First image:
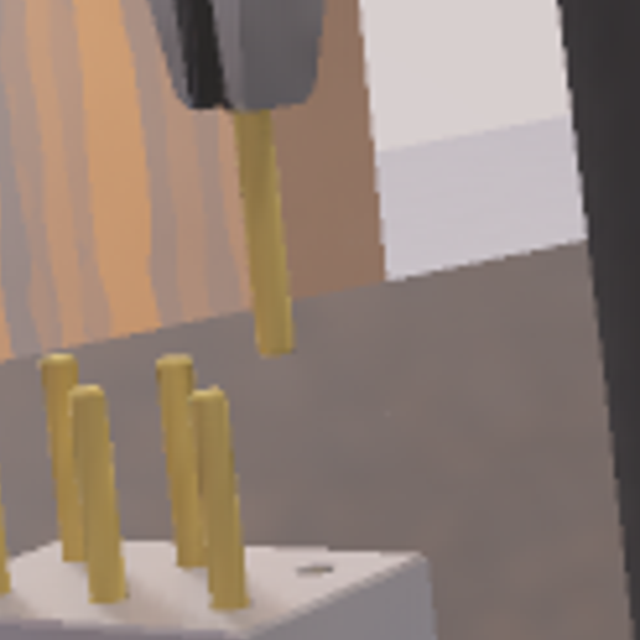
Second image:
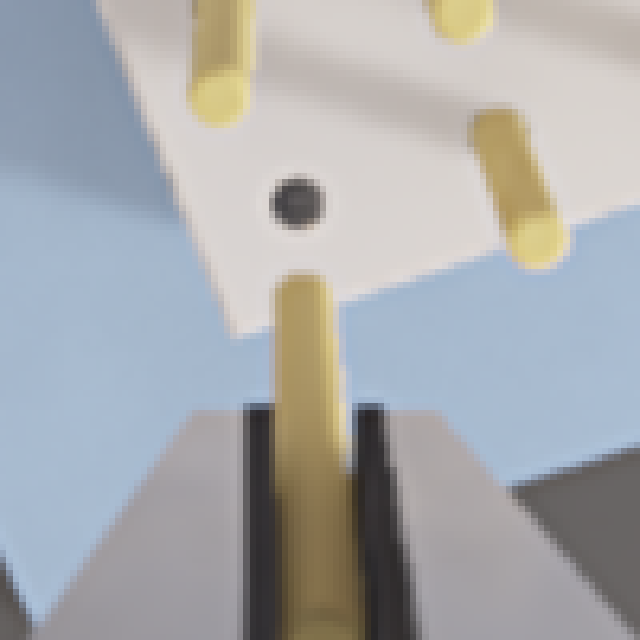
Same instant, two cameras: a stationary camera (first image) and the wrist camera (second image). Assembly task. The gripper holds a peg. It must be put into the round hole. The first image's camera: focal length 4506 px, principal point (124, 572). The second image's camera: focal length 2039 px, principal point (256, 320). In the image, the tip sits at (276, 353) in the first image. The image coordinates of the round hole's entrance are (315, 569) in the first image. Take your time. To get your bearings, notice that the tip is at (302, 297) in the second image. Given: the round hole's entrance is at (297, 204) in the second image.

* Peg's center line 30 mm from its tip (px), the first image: (253, 133)
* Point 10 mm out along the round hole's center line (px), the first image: (308, 498)
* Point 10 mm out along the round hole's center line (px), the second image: (299, 240)
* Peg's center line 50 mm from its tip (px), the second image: (320, 613)
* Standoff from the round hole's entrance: 30.7 mm
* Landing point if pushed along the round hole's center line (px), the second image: (295, 177)
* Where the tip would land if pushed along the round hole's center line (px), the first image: (299, 574)
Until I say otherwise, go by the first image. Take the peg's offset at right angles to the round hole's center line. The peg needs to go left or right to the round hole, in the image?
Right
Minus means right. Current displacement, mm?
2.2 mm
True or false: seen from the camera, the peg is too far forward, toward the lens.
True
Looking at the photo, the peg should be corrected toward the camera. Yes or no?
No
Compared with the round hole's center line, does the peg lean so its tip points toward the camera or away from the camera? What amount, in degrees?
0°
